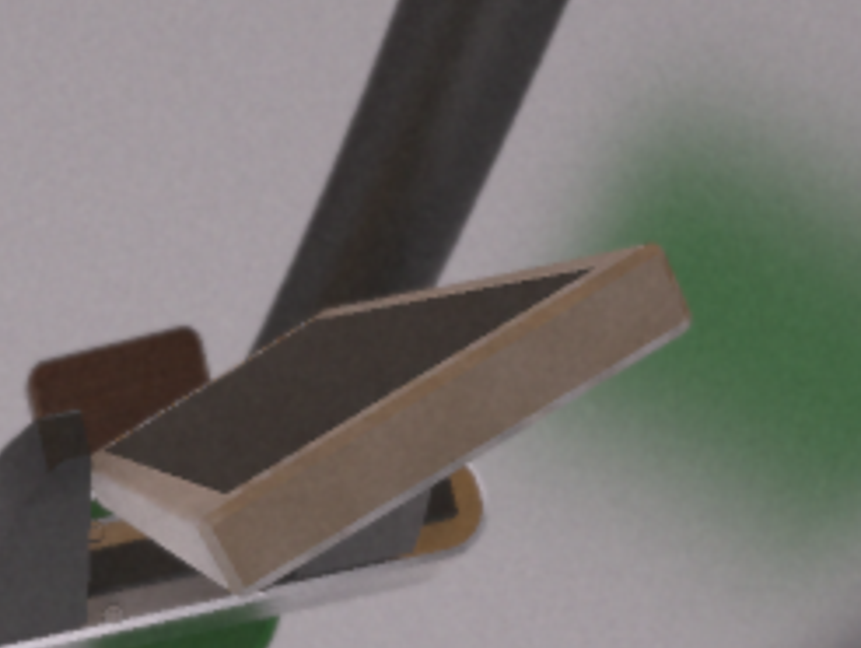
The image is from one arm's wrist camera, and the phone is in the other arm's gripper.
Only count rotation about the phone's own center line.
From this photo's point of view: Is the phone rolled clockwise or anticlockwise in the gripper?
anticlockwise

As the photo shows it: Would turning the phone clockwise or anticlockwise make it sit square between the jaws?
clockwise

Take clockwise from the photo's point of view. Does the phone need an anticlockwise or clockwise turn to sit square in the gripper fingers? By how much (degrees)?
19.3° clockwise

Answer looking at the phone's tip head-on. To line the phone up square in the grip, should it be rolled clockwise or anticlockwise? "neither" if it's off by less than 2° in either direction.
clockwise
